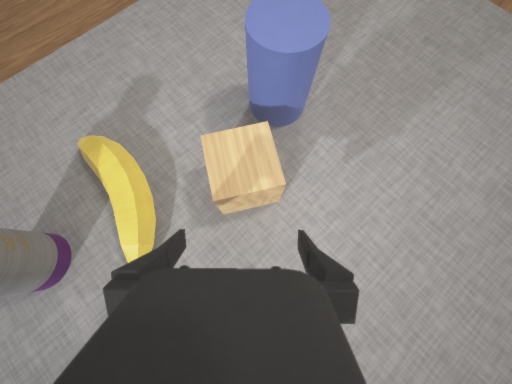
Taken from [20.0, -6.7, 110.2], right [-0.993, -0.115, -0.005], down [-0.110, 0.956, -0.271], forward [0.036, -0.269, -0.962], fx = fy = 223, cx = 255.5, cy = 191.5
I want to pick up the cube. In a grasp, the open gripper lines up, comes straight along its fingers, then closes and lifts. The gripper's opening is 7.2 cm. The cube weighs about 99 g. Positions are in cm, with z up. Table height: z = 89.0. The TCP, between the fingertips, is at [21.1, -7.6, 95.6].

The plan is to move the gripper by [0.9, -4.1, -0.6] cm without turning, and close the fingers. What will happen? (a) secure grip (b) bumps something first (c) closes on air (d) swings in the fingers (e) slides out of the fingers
c

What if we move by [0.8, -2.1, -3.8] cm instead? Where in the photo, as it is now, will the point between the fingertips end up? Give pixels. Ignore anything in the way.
[238, 215]

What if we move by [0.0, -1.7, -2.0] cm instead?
[246, 217]

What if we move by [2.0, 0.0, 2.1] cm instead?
[203, 231]
